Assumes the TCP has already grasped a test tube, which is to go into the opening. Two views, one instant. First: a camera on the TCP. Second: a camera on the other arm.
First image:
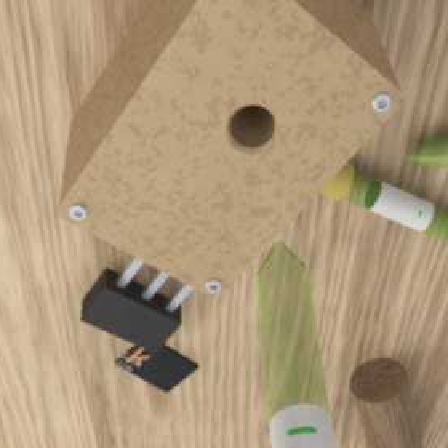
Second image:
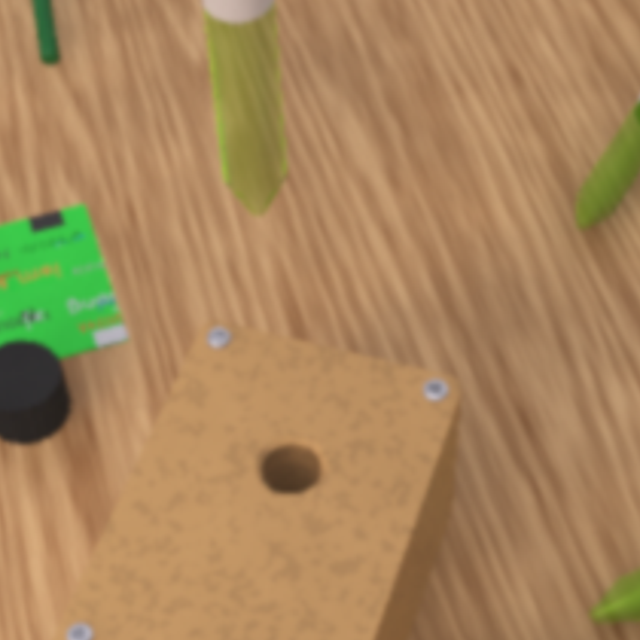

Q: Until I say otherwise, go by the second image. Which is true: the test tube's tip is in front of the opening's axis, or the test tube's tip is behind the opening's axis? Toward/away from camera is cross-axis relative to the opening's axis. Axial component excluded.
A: behind
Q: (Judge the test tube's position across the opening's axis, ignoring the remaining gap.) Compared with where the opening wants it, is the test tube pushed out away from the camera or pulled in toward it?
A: Pushed out
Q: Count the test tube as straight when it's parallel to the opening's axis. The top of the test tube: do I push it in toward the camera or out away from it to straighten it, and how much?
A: Out away from the camera, 2 degrees
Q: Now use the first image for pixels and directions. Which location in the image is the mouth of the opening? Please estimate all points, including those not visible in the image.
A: (253, 129)
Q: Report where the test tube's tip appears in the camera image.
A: (278, 246)
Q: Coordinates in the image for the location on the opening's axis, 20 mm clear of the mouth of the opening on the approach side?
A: (258, 167)
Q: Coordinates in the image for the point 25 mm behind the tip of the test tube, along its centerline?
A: (288, 326)
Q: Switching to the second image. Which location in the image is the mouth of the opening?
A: (291, 465)
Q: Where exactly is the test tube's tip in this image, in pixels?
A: (258, 210)
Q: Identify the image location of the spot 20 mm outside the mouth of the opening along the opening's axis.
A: (286, 411)
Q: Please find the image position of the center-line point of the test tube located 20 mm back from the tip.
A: (251, 133)
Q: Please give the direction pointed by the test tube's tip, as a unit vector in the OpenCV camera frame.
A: [0.05, 0.50, 0.86]
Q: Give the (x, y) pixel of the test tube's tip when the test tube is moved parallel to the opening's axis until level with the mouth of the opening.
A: (278, 427)
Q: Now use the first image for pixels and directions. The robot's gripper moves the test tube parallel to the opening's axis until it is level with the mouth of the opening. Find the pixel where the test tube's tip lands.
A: (255, 92)
